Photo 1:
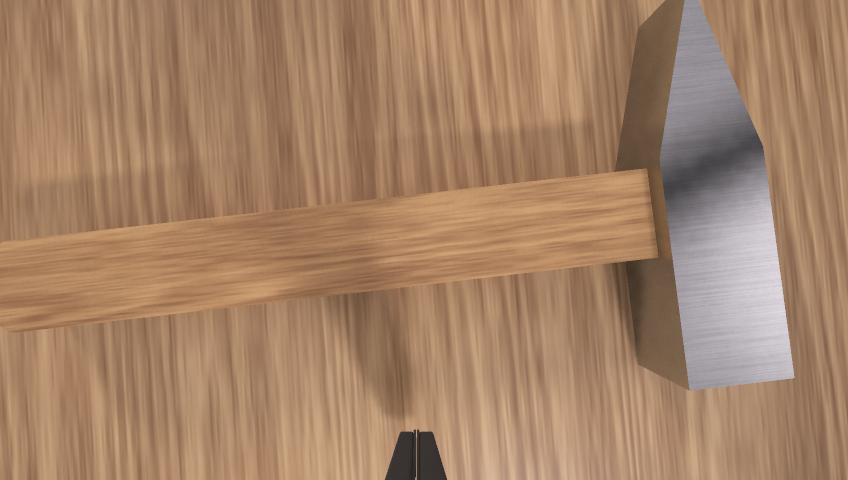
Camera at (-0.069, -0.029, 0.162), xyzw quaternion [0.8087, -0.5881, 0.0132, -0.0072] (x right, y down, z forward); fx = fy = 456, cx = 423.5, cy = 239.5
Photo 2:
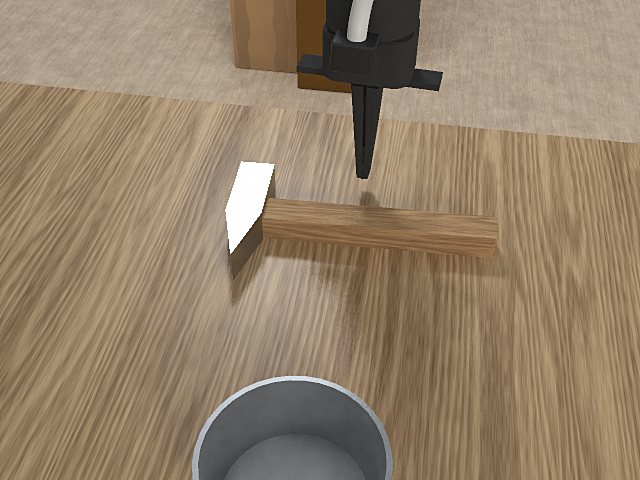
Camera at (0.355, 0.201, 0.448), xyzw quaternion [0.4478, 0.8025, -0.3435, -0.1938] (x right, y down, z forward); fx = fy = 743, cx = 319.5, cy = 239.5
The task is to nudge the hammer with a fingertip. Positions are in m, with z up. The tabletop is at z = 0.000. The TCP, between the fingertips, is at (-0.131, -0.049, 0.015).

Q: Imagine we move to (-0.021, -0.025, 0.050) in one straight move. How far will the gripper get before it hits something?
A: All the way

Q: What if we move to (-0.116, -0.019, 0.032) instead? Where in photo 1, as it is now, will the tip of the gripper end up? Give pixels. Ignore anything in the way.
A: (330, 397)

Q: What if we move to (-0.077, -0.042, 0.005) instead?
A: (444, 285)

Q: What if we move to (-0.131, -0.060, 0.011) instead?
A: (449, 461)

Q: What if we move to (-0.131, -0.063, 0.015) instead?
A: (458, 468)

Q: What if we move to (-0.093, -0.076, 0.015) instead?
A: (533, 367)
